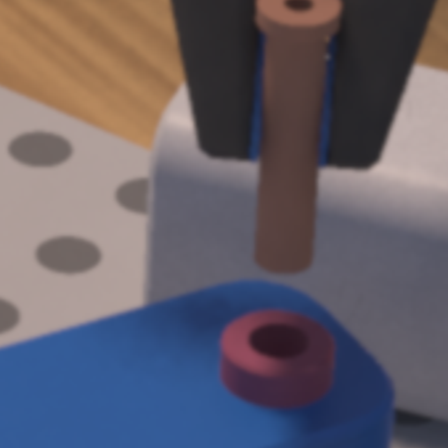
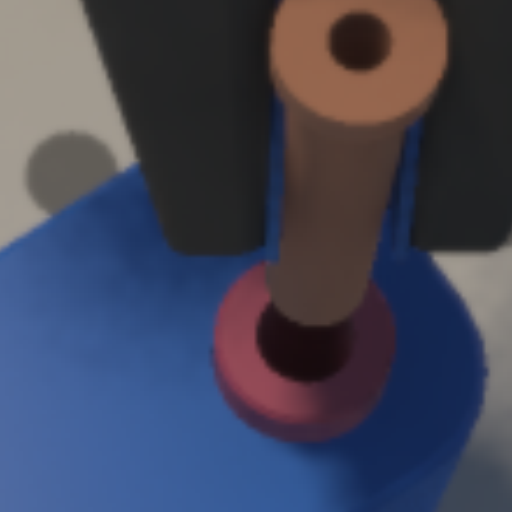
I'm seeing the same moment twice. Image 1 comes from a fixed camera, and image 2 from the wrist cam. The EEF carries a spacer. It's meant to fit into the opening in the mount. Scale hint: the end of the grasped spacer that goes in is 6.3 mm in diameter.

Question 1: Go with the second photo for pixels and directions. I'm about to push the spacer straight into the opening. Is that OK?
Yes. It's lined up and straight, so push it straight in.

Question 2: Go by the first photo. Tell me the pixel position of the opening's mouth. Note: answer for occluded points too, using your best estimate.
[278, 340]

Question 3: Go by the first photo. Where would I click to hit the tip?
[283, 258]

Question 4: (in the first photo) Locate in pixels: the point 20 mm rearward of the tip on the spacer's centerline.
[293, 95]

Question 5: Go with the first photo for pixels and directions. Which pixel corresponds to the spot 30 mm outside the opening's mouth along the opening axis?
[293, 101]

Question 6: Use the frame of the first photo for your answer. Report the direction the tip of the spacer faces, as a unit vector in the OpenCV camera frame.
[-0.06, 0.79, 0.61]

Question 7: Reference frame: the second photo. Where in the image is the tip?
[316, 277]

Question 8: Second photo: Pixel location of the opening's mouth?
[305, 335]

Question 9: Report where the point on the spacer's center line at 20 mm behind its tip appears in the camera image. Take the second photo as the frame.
[342, 139]

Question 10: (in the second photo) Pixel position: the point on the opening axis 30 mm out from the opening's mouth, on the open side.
[342, 145]

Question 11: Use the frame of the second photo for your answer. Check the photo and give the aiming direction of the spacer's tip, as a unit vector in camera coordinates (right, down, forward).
[0.00, 0.18, 0.98]

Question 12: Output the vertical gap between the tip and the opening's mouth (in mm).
10.6

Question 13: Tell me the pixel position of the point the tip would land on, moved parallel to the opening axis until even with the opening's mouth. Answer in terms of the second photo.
[305, 335]

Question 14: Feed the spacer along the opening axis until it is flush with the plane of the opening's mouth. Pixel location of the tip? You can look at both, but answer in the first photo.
[278, 340]

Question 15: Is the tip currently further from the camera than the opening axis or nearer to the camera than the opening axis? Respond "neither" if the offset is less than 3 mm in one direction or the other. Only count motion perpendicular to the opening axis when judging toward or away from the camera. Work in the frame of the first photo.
neither
